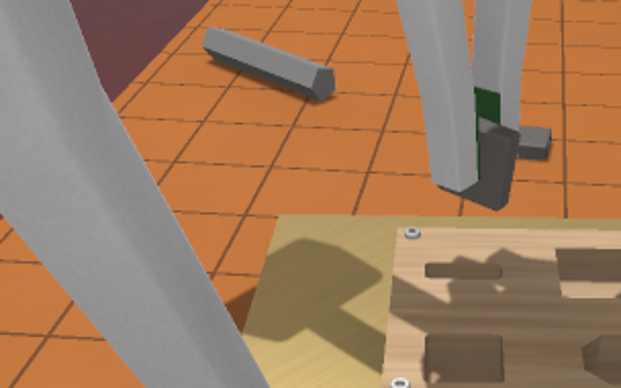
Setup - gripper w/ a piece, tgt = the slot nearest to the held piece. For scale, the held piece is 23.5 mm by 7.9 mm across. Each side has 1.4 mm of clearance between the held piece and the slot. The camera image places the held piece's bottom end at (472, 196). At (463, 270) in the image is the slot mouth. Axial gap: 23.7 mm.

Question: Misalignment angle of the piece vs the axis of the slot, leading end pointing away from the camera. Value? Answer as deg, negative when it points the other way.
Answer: 0

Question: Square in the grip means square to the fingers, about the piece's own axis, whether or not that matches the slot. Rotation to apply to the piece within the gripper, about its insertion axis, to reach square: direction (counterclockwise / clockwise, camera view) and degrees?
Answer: clockwise, 10°

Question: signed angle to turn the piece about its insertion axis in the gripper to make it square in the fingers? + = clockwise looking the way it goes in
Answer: +10°

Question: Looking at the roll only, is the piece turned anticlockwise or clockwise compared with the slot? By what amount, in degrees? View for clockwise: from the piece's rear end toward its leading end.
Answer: 29° clockwise

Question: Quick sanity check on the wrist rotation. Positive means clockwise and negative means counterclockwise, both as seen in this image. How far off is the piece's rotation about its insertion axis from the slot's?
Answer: 29°

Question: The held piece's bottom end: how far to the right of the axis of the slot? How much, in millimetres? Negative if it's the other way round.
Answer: 2.4

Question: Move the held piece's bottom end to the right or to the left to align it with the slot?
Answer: left

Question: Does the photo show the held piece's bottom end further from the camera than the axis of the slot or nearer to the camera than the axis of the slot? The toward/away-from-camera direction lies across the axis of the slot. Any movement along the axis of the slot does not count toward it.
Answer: further

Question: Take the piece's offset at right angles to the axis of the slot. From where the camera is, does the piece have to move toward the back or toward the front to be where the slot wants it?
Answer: front

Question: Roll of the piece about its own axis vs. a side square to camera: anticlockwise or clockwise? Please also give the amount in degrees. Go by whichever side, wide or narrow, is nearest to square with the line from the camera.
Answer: 24° clockwise

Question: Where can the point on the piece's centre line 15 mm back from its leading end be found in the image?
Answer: (478, 153)

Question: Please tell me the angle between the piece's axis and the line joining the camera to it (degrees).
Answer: 62

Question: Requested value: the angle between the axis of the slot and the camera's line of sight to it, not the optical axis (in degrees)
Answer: 58

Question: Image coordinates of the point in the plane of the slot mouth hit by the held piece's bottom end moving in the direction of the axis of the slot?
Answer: (470, 259)
